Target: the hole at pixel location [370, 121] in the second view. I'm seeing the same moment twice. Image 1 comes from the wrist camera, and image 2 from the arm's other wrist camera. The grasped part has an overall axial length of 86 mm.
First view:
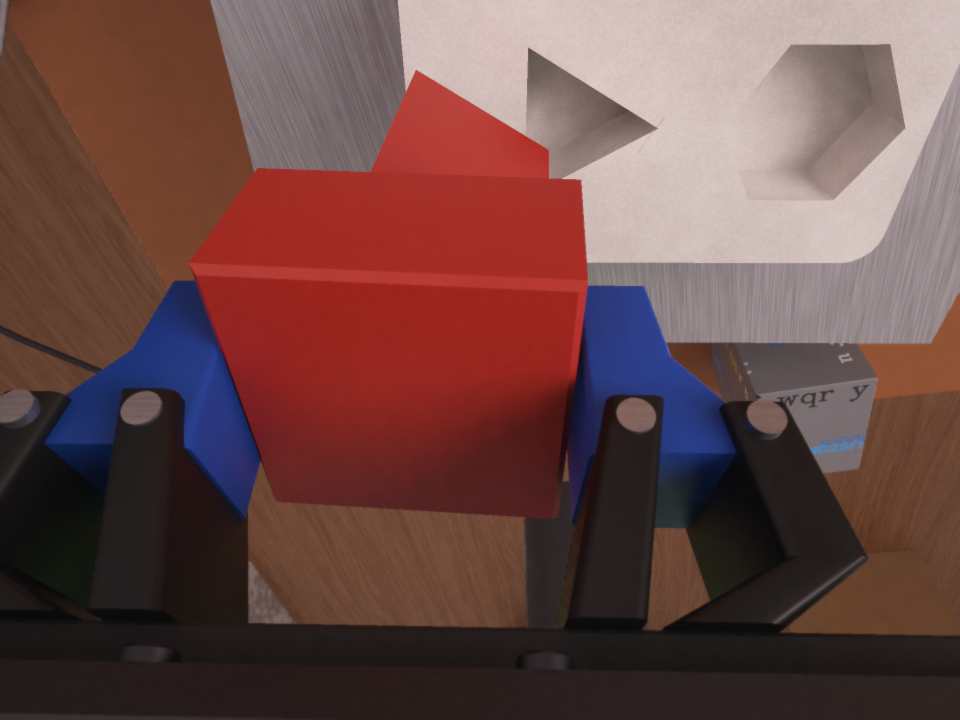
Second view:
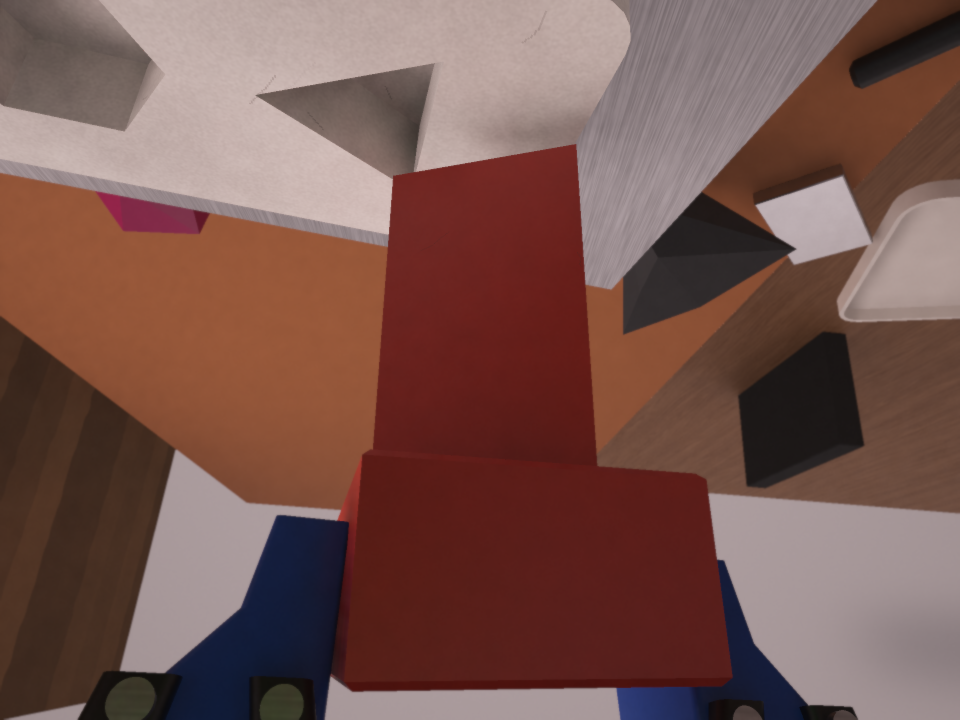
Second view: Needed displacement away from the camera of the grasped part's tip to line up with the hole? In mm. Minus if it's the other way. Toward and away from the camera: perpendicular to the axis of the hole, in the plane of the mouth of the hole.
-2.5

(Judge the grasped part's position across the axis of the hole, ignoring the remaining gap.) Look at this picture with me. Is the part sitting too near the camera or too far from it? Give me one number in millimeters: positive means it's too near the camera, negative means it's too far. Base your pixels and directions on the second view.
-2.5 mm

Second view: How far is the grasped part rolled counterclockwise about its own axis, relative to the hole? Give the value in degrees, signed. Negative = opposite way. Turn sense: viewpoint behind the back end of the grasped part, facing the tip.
-1

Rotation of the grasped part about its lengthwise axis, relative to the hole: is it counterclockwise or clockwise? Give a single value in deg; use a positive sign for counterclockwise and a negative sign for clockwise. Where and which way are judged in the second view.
-1

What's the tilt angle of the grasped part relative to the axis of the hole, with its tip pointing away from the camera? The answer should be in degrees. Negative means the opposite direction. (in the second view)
1

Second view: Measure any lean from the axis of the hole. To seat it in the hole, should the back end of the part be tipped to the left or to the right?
left

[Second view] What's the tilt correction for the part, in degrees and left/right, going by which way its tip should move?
3° right
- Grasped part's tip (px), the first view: (463, 147)
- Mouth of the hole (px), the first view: (569, 128)
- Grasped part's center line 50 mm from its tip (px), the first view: (435, 268)
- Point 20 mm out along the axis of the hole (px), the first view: (576, 163)
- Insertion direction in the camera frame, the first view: [0.02, -0.66, 0.76]
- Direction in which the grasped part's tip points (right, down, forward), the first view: [0.07, -0.67, 0.74]
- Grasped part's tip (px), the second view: (494, 193)
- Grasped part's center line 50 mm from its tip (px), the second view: (495, 439)
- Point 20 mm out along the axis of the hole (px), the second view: (356, 206)
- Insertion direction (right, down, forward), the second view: [0.06, -0.92, 0.39]
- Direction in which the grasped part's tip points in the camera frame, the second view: [0.00, -0.92, 0.40]
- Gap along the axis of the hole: 10.7 mm
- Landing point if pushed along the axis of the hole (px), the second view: (497, 150)
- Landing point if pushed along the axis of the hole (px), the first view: (465, 129)

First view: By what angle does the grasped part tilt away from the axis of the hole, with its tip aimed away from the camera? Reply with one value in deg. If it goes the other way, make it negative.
-1

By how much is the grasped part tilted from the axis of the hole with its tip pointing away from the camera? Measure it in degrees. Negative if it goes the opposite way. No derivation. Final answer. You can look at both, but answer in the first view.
-1

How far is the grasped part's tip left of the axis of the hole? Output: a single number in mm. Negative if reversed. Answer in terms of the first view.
25.6

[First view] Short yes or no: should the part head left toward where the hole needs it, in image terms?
No
